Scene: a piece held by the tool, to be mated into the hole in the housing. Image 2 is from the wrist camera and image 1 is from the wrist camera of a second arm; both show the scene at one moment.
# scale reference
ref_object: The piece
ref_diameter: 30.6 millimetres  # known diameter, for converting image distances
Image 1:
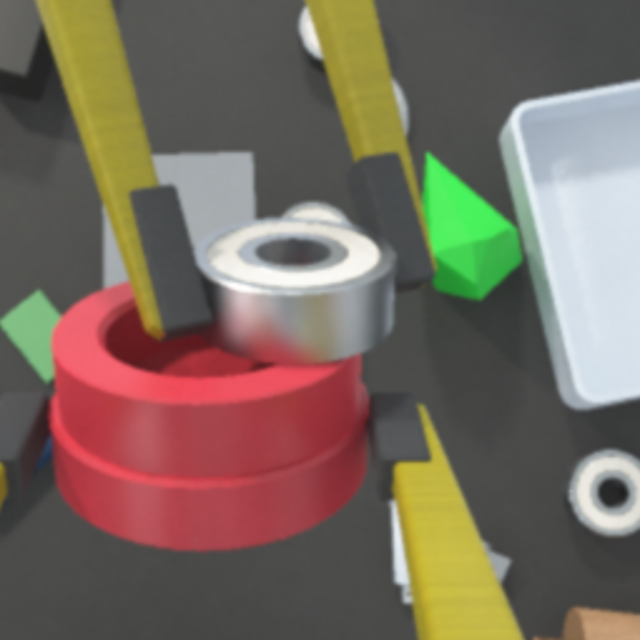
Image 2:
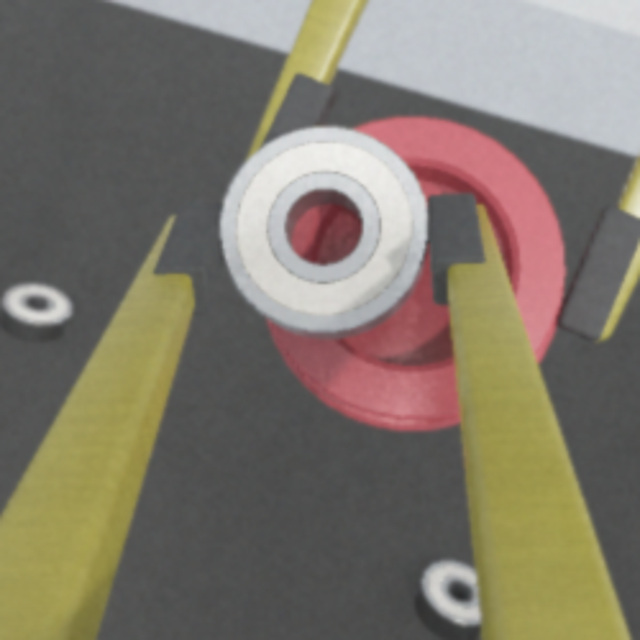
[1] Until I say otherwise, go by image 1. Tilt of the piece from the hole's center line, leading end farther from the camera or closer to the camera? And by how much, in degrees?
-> farther, 0.2°
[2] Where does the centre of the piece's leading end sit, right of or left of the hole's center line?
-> right
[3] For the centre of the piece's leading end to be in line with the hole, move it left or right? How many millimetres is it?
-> left, 13 mm
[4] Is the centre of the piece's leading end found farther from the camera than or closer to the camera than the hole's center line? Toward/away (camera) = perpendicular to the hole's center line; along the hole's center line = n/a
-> farther
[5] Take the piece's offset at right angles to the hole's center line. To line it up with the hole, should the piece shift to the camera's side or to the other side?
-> the camera's side
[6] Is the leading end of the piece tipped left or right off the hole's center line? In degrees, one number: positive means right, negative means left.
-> -0.1
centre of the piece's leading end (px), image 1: (293,318)
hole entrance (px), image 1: (207,326)
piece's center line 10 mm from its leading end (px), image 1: (293,258)
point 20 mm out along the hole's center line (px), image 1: (203,202)
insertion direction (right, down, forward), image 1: [0.00, 0.89, 0.45]
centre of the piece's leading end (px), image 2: (329,240)
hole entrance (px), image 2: (411,262)
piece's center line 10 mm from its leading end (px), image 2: (324,227)
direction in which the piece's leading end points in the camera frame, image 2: [0.02, 0.25, 0.97]
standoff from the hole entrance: 0 mm
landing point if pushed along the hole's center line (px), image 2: (329,240)
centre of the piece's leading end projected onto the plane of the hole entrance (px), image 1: (293,321)
